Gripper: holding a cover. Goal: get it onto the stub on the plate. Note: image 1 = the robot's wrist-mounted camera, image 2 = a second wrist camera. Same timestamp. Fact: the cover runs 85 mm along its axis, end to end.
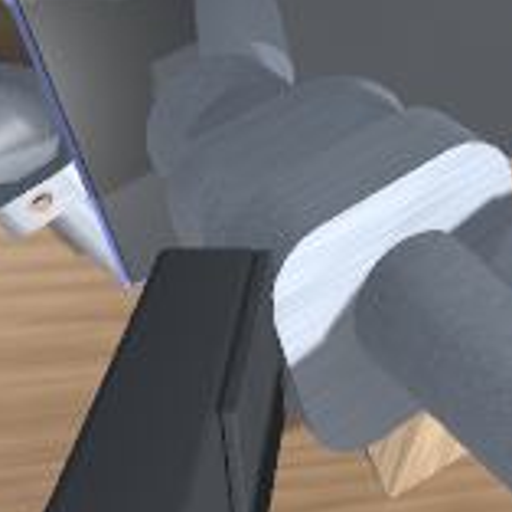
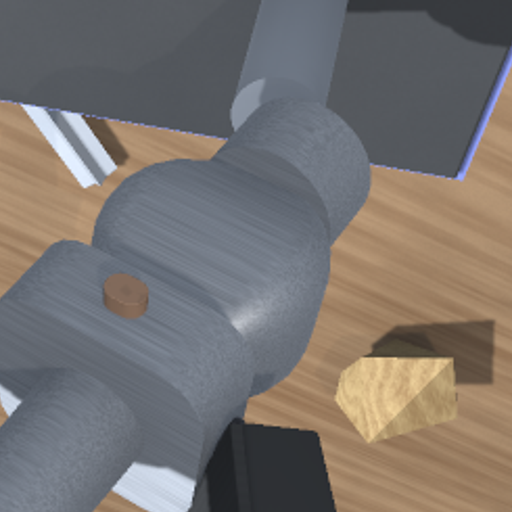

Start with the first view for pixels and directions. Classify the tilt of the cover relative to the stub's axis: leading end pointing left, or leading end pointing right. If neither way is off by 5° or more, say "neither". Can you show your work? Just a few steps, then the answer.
Leading end at (216, 121)
50 mm back along its center line: (396, 279)
If it were straight, that would be at (246, 360)
The difference has a component of 161.6 px right
At about 9.34 px/mm, that's 161.6 / 9.34 = 17.3 mm
Its rear end leans asin(17.3 / 50) = 20° that way, so its leading end points left
So: Left
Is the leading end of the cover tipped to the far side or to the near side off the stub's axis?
Far side
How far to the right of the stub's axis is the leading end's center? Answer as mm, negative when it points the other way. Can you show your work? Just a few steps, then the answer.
Leading end at (216, 121), stub at (249, 82)
Gap along the axis ≈ 8.6 mm
Pushed straight on, it lands at (213, 92)
Its miss has a component of 37.7 px left
Scale that way ≈ 6.79 px/mm
Offset = 37.7 / 6.79 = 5.6 mm
So: -5.6
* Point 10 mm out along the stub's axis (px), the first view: (255, 115)
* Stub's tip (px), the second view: (276, 117)
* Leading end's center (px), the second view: (304, 163)
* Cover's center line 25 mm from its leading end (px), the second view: (214, 270)
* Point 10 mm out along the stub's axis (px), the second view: (265, 162)
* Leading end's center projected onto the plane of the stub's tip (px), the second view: (313, 124)
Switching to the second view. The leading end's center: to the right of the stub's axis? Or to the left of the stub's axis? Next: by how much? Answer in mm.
5.6 mm right
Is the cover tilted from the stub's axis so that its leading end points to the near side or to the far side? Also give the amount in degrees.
1° to the near side
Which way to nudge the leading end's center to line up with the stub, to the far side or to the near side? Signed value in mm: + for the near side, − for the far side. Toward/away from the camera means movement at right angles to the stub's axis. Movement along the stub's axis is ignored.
0.1
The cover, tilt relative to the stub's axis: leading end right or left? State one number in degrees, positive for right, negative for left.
21
